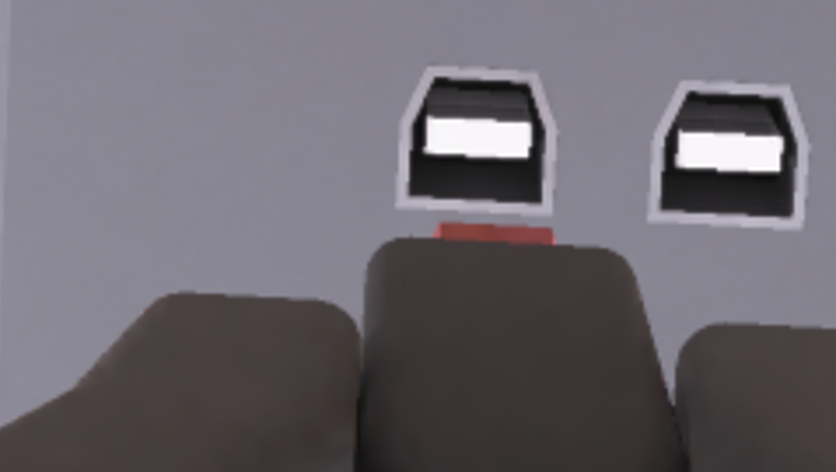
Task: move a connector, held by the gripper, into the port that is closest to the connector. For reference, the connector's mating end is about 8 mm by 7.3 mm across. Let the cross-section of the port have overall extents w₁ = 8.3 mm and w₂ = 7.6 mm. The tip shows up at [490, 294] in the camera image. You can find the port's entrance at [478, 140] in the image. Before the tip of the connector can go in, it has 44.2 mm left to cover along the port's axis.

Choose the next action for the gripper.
It's lined up and straight, so slide it straight in.
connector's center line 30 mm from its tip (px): [507, 449]
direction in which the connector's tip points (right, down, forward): [-0.02, -0.18, 0.98]
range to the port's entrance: 23.4 cm
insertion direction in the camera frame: [-0.02, -0.18, 0.98]
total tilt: 0°
